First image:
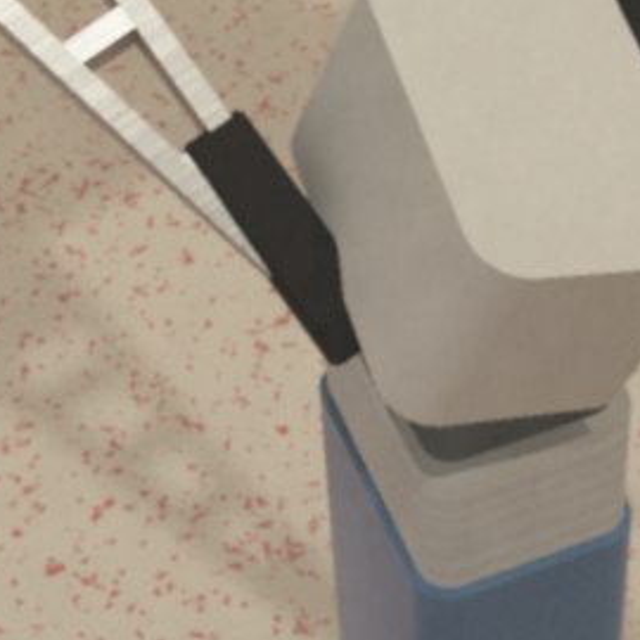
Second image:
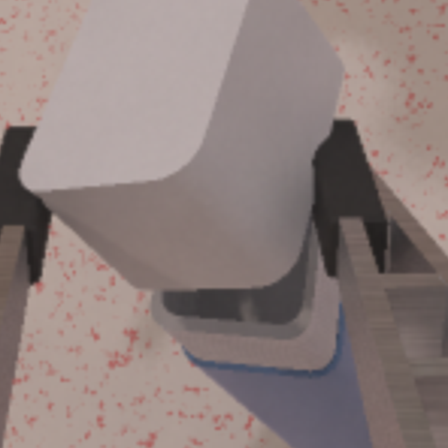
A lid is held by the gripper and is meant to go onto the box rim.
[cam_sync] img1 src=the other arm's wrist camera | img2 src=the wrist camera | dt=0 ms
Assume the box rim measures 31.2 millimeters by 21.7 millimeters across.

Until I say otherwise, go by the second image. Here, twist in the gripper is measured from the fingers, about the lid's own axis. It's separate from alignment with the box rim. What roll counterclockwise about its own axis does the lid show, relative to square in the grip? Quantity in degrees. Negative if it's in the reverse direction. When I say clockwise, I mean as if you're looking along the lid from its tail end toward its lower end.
-20
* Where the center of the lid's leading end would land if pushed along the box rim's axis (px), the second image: (261, 206)
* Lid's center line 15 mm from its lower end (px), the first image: (514, 157)
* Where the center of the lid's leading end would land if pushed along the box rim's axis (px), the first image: (455, 356)
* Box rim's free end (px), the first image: (470, 334)
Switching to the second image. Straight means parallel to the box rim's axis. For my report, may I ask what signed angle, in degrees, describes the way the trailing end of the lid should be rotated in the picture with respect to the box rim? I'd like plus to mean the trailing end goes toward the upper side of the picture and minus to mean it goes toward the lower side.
-15°
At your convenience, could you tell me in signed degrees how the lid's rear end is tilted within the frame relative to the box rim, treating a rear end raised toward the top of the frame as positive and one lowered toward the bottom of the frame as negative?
+15°
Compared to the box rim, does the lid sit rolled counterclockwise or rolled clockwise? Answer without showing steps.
Clockwise
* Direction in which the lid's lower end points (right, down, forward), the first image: [-0.36, 0.63, 0.69]
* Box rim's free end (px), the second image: (242, 219)
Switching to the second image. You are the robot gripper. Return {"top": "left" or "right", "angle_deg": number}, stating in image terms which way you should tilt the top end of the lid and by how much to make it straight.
{"top": "right", "angle_deg": 15}
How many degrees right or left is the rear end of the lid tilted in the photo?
15° left.
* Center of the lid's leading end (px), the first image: (454, 259)
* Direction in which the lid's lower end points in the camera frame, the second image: [0.51, 0.62, 0.59]
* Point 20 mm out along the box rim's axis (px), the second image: (201, 161)
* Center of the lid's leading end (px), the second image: (237, 168)
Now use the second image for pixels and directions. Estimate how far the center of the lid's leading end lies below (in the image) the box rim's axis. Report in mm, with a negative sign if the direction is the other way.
-1.5
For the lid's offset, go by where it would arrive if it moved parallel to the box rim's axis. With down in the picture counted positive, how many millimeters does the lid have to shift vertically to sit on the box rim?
1.5 mm
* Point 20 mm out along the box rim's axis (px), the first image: (469, 186)
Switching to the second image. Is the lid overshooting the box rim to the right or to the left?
right
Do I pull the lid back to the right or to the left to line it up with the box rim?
left
